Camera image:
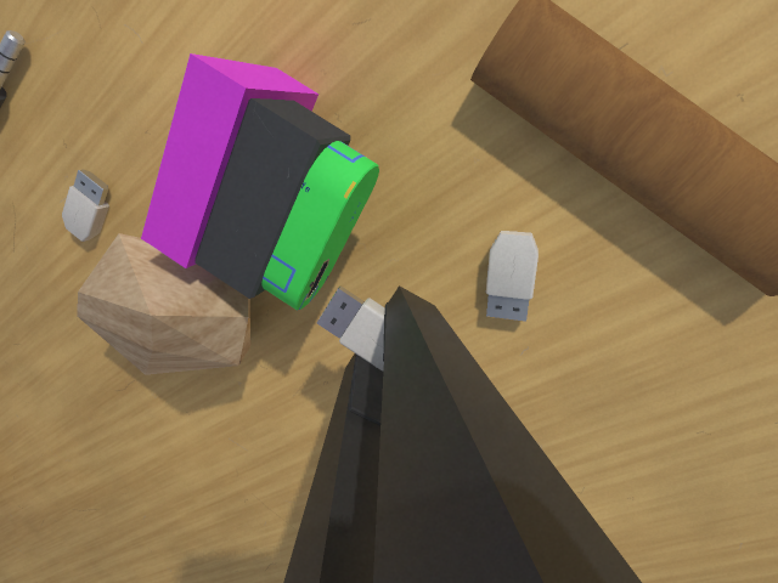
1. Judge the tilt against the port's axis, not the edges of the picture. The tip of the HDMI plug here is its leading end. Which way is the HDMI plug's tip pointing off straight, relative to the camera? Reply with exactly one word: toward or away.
toward

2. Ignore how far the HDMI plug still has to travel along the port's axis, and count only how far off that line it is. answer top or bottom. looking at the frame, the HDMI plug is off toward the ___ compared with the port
bottom

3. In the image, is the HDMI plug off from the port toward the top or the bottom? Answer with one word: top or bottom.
bottom

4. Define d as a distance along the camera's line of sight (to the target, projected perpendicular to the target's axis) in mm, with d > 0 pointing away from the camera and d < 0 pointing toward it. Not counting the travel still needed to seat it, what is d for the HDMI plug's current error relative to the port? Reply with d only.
-7.8
